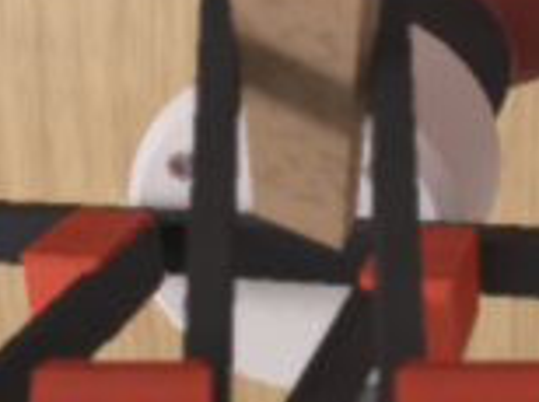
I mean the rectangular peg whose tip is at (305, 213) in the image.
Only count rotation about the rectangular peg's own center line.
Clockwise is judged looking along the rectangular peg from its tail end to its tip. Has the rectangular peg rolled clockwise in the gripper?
Yes

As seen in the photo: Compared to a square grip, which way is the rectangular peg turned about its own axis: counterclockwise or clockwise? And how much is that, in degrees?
Clockwise, 24°

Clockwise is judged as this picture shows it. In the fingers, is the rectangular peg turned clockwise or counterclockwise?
Clockwise

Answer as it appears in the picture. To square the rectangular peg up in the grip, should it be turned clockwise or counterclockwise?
Counterclockwise
